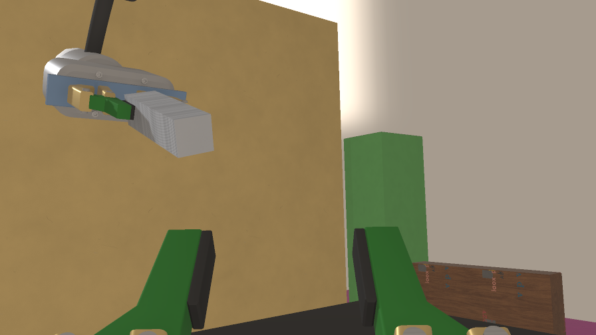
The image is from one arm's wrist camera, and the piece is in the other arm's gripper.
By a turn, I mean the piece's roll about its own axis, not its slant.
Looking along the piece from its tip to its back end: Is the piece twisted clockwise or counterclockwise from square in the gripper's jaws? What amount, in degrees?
Counterclockwise, 14°

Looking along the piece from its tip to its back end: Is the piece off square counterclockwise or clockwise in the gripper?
Counterclockwise

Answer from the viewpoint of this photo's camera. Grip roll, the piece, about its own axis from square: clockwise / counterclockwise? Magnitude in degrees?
Counterclockwise, 14°
